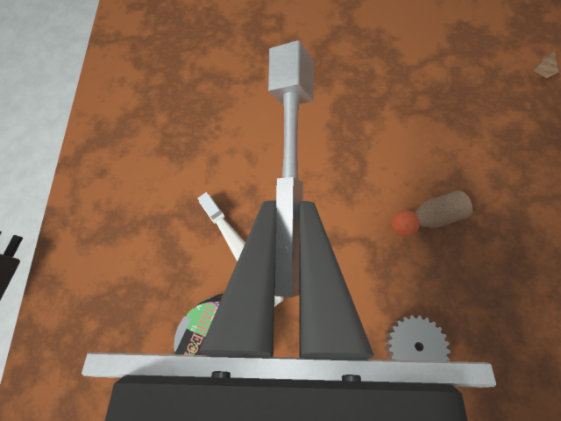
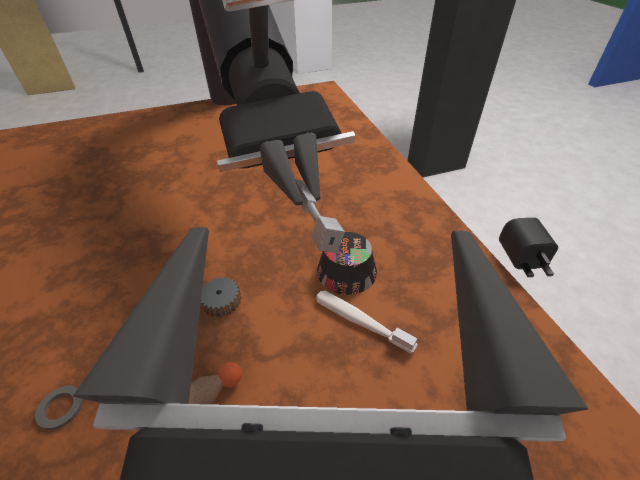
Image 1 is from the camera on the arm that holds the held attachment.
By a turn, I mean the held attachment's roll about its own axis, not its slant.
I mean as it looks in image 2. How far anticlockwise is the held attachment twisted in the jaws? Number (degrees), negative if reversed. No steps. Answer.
-25
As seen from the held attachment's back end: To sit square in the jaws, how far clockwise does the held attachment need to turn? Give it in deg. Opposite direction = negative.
25
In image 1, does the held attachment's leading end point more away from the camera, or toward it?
away
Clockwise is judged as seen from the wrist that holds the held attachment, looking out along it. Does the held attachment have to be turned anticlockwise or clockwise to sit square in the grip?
clockwise
